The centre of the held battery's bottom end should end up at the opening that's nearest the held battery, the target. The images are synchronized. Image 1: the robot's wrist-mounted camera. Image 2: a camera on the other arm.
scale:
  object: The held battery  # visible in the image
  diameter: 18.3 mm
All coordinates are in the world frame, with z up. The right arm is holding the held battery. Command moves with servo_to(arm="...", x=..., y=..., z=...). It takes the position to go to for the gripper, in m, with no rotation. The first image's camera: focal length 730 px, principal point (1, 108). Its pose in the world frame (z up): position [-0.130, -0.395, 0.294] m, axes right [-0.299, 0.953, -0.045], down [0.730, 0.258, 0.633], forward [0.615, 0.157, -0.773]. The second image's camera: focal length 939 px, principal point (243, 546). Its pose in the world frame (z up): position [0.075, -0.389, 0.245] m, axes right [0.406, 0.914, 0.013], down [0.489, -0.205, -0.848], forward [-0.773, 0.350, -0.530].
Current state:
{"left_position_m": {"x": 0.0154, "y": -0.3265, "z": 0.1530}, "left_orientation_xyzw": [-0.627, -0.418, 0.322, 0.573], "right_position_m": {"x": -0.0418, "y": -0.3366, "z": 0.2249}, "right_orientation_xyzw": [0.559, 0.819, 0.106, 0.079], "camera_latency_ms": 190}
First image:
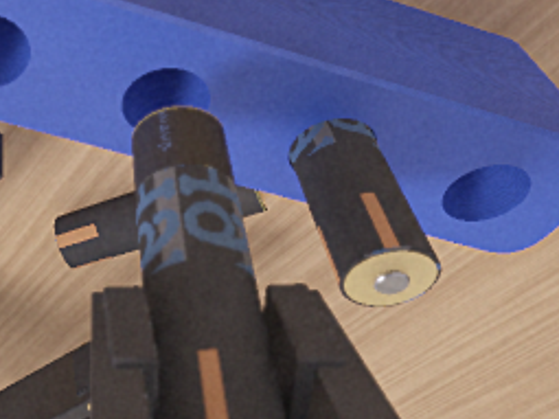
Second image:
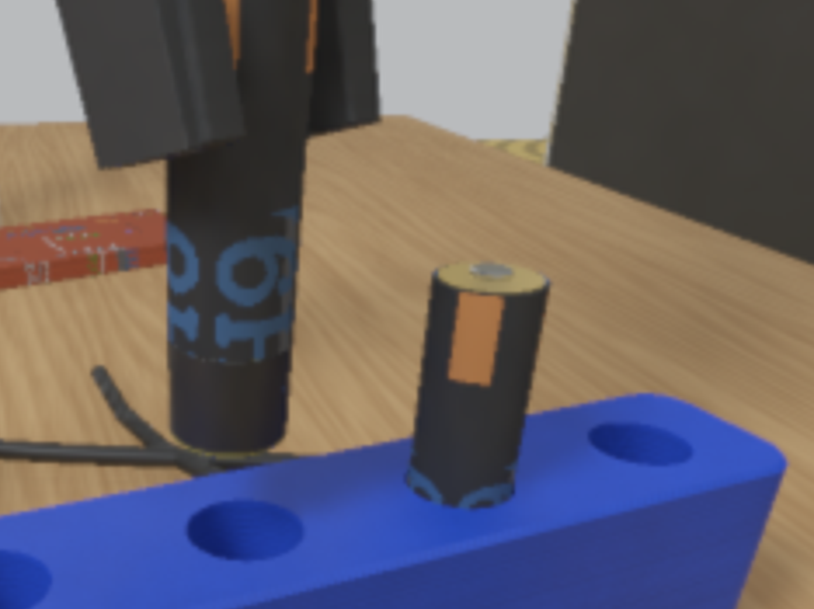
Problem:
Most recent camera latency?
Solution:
190 ms

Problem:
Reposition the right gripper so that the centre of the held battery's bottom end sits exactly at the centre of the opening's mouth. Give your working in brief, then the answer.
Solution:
Now at {"x": -0.0418, "y": -0.3366, "z": 0.2249}
Move by {"x": 0.0037, "y": 0.0015, "z": -0.0161}
x: -0.0418 + 0.0037 = -0.0381
y: -0.3366 + 0.0015 = -0.3351
z: 0.2249 - 0.0161 = 0.2088
Answer: servo_to(arm="right", x=-0.0381, y=-0.3351, z=0.2088)
